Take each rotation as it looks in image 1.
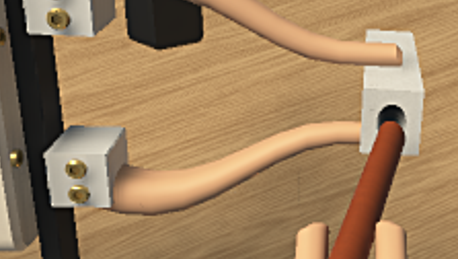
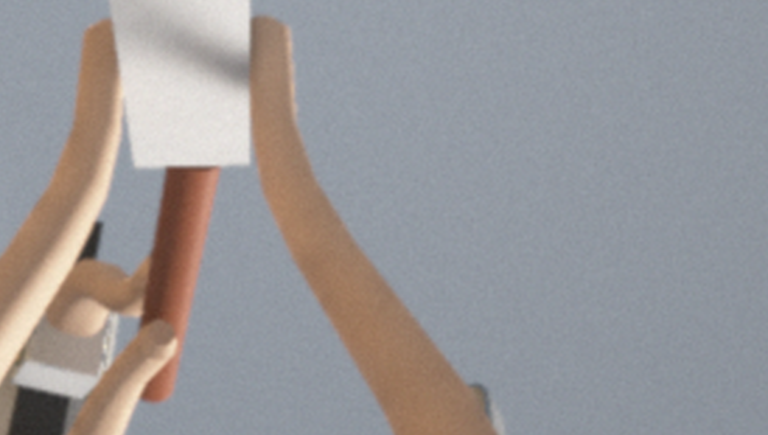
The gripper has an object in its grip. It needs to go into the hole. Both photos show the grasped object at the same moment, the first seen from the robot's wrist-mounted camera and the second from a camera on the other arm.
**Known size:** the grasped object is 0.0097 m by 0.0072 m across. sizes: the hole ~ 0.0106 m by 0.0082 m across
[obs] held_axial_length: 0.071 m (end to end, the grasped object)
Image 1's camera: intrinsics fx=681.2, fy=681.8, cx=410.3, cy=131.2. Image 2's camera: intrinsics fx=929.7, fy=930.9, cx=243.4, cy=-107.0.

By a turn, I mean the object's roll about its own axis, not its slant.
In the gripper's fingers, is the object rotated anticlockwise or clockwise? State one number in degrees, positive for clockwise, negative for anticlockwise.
-3.4
